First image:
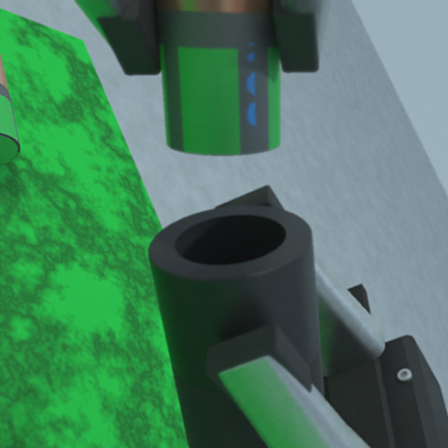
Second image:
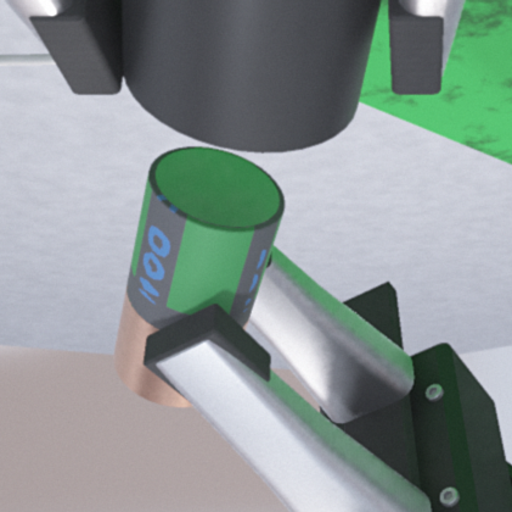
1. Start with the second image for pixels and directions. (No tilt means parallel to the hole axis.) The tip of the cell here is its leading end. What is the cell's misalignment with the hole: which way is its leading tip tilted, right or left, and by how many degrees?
Right, 7 degrees
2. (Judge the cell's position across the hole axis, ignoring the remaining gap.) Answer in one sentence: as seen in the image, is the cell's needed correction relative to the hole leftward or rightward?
Its needed correction is rightward.
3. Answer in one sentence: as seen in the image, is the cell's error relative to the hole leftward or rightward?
Its error is leftward.
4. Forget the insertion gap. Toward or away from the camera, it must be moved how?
Away from the camera
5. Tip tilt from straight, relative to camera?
4° away from the camera.
